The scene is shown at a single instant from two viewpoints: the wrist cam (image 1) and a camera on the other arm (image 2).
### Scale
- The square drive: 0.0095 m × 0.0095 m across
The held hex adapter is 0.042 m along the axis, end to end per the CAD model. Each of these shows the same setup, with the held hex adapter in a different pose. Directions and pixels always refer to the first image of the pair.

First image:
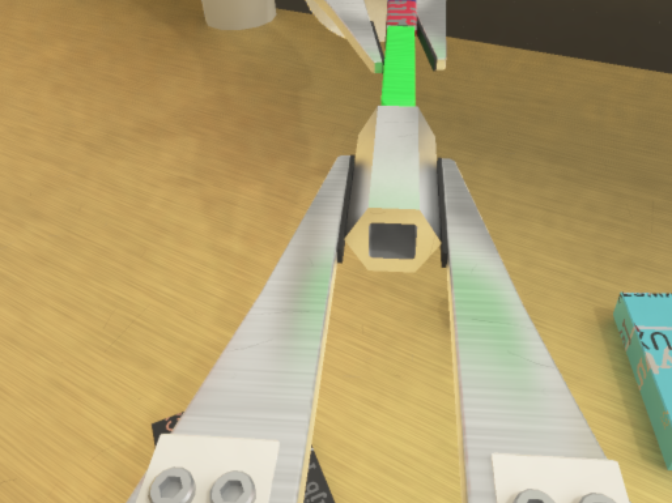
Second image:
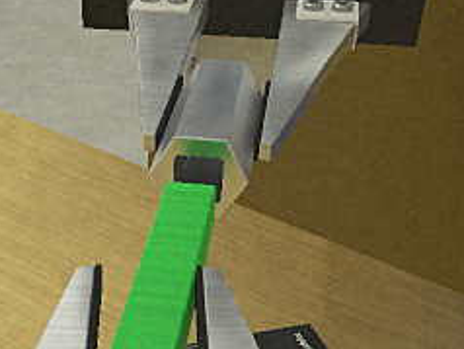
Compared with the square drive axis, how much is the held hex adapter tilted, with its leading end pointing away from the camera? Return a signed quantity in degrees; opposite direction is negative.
0
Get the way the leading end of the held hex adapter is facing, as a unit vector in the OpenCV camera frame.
[0.06, -0.64, 0.77]

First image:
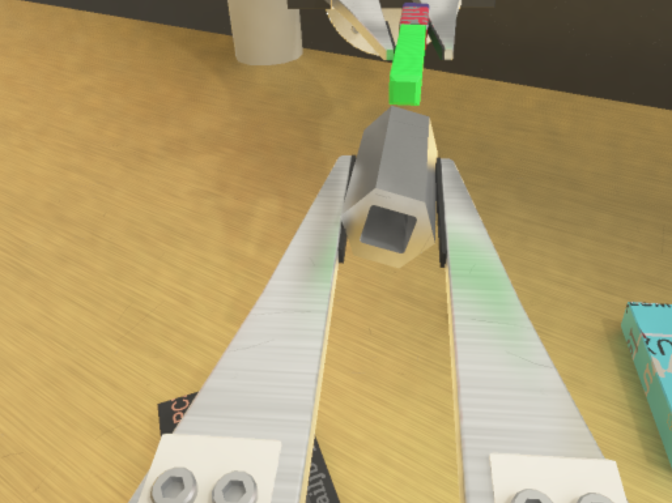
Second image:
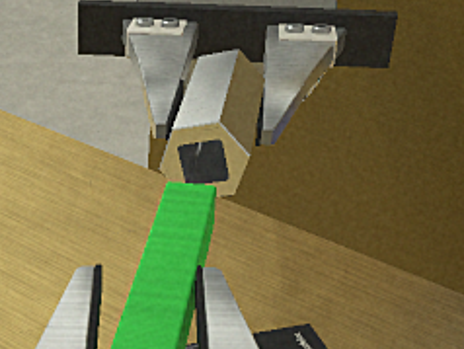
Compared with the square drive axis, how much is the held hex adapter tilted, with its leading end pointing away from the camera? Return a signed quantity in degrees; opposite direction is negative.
1
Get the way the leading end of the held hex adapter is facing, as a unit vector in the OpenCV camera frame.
[0.12, -0.55, 0.83]

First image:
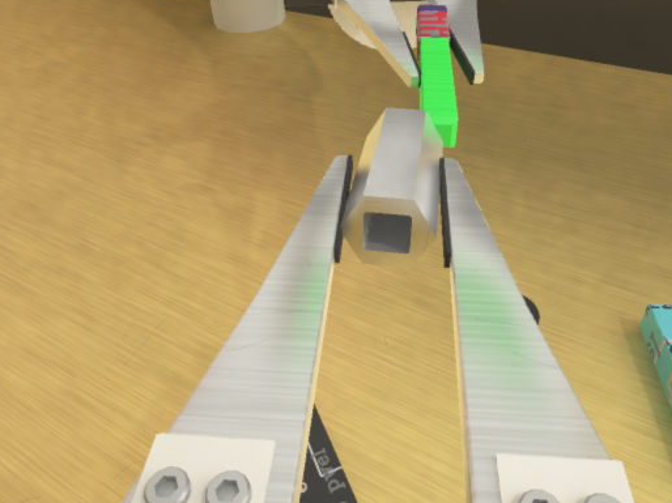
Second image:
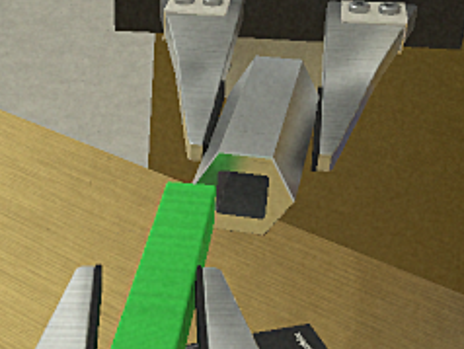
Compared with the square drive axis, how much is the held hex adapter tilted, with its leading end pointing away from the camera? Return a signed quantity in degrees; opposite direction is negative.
5
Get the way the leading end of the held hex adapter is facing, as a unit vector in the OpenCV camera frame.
[0.14, -0.58, 0.80]

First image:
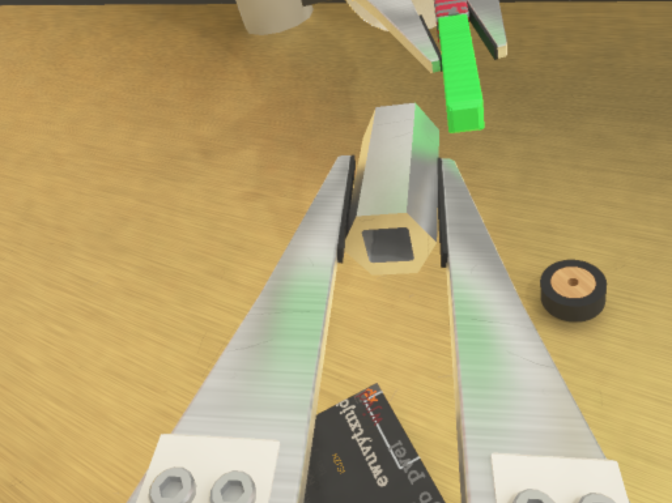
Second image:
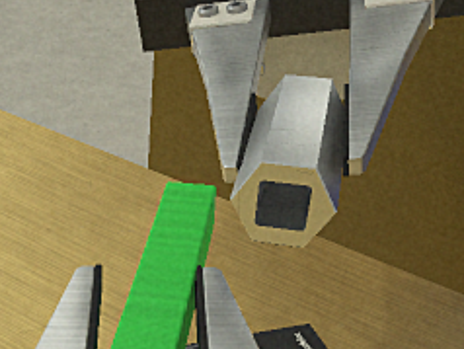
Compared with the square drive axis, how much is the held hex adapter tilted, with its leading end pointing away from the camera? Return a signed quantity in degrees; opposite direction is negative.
1
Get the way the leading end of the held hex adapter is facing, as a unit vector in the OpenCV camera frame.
[0.11, -0.67, 0.73]
